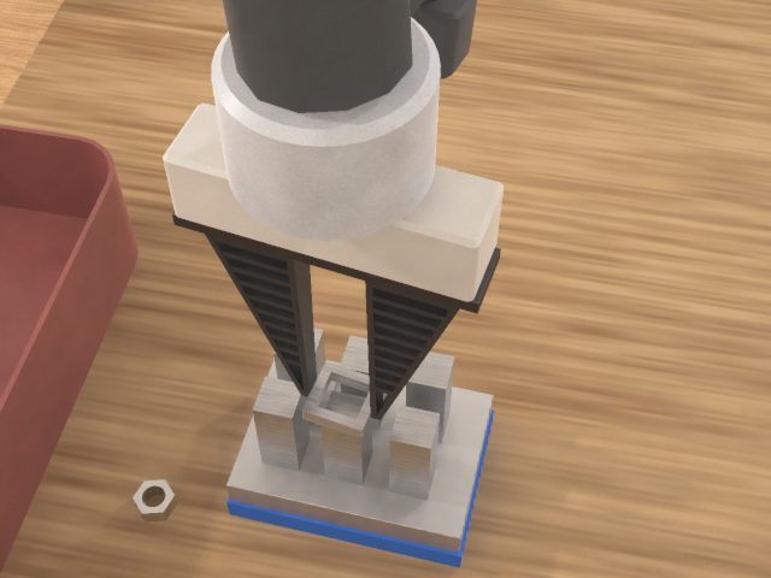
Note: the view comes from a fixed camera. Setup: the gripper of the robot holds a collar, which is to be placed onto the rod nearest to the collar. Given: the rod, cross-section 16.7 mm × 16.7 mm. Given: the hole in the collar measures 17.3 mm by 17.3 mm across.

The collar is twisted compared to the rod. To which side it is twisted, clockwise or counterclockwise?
Clockwise
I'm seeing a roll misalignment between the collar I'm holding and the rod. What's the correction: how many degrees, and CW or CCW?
6° CCW
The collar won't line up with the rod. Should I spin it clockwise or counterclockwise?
Spin it 6° counterclockwise.
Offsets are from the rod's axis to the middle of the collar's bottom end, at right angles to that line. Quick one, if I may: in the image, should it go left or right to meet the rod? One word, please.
right
